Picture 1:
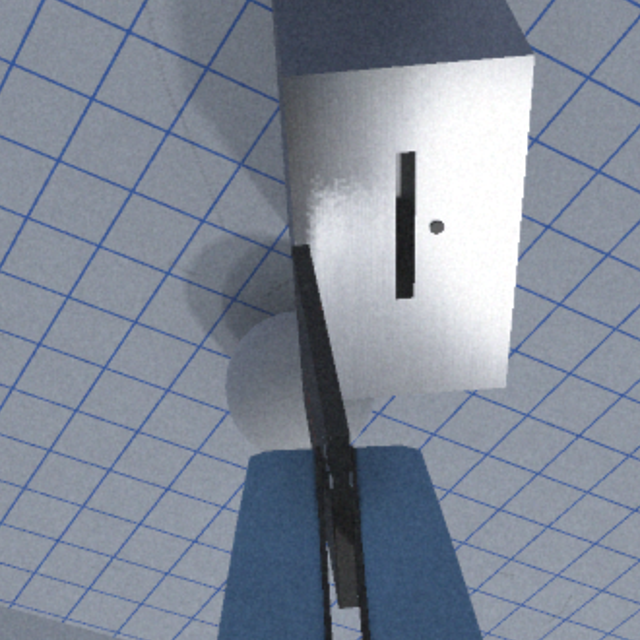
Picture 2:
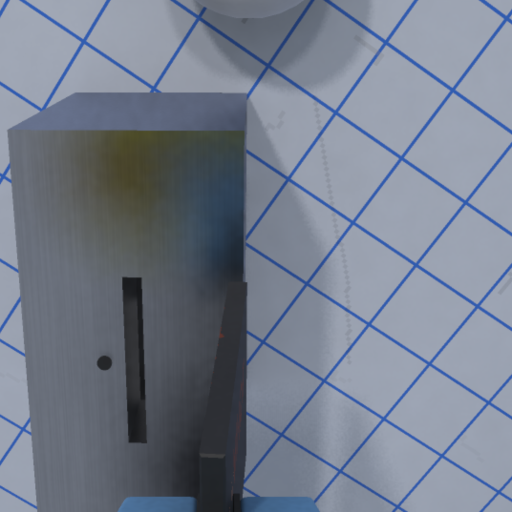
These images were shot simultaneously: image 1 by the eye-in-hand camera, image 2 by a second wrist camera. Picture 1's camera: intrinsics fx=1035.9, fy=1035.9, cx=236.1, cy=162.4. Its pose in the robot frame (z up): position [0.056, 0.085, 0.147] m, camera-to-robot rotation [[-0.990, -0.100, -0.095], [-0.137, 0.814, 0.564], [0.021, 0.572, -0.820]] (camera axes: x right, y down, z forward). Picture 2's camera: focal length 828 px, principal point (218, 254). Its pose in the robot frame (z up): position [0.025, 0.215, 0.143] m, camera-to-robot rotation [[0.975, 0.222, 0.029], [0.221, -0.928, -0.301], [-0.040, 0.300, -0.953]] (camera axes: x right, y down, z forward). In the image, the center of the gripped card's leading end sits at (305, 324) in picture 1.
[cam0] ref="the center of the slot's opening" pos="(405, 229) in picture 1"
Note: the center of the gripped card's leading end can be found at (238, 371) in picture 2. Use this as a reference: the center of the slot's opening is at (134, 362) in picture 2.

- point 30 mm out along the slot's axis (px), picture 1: (448, 404)
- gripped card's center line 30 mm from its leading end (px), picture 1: (341, 511)
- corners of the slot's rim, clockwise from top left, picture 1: (395, 152), (416, 151), (414, 297), (395, 299)
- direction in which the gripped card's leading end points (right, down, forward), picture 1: [-0.06, -0.48, 0.88]
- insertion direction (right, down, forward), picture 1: [-0.02, -0.57, 0.82]
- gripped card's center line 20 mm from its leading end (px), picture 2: (224, 480)
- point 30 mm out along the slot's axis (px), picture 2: (93, 489)
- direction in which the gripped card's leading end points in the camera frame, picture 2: [0.09, -0.40, 0.91]
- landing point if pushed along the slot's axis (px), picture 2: (239, 333)
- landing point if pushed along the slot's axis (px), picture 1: (299, 263)
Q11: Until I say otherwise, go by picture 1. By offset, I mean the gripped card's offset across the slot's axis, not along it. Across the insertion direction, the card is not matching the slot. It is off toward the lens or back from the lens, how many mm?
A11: Back from the lens, 3 mm.
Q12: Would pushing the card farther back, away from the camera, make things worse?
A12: Yes
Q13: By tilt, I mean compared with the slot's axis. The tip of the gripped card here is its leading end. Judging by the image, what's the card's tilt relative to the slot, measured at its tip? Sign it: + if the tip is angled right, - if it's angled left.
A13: -3°
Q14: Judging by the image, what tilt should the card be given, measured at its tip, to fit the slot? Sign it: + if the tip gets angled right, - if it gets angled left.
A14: 3°
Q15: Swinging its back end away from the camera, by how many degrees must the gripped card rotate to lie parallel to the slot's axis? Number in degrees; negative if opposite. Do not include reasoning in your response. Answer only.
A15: 6
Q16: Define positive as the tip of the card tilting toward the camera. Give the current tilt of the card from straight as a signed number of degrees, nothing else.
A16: -6
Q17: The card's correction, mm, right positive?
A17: 15 mm
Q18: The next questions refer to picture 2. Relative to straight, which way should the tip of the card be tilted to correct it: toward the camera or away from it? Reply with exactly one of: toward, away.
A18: away
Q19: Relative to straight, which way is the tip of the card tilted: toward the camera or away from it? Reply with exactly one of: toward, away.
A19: toward
